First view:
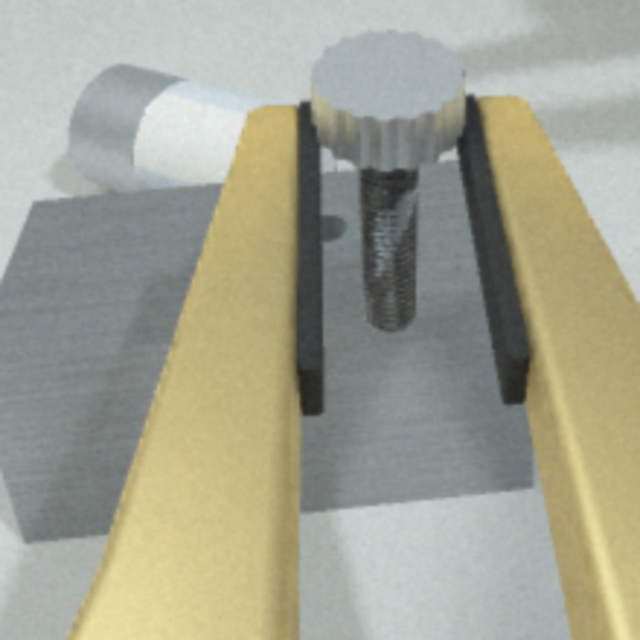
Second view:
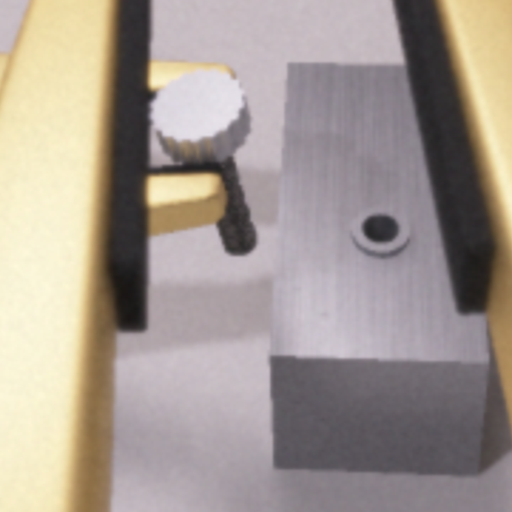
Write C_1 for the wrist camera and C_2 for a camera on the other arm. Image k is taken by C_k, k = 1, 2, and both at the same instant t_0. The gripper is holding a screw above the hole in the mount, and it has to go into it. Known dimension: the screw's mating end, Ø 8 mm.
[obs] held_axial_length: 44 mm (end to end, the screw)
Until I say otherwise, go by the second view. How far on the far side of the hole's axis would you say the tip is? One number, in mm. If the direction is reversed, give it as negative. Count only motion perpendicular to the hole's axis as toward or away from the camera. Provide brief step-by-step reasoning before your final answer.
The second view: tip at (241,242), hole at (380,228)
The first view: tip at (389,313), hole at (323,228)
Let g be the gap along the axis, d the offset away from the second view's camera, and s the offset to the right in the second view
s ≈ -30.8 mm
In the second view it looks -4.6 mm out along the axis: 0.65 g + 0.75 d + 0.06 s = -4.6
In the first view it looks 8.2 mm across the axis (right is positive): -1.0 d = 8.2
Solving: g = 5.2 mm, d = -8.2 mm
Answer: -8.2

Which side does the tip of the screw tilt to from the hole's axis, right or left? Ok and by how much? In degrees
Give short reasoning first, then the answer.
Tip at (241,242)
30 mm back along its center line: (211,150)
If it were straight, that would be at (235,144)
The difference has a component of 23.6 px left
At about 4.87 px/mm, that's 23.6 / 4.87 = 4.8 mm
Its upper end leans asin(4.8 / 30) = 9° that way, so its tip points right
Answer: right, 9°

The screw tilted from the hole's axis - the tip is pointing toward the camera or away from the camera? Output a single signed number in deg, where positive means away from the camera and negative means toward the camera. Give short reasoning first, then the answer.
Tip at (241,242)
30 mm back along its center line: (211,150)
If it were straight, that would be at (235,144)
The difference has a component of 4.5 px toward the camera
At about 3.6 px/mm, that's 4.5 / 3.6 = 1.2 mm
Its upper end leans asin(1.2 / 30) = 2° that way, so its tip points away from the camera
Answer: 2
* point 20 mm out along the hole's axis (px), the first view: (312,129)
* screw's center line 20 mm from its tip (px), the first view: (388,214)
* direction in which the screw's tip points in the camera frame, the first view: [0.01, 0.82, 0.57]
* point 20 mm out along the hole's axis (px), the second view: (382,165)
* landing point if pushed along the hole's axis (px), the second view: (241,258)
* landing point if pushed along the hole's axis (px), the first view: (391,341)

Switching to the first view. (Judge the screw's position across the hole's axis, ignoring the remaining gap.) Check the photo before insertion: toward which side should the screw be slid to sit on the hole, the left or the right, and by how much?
The left, 9.1 mm

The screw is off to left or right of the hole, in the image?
Right
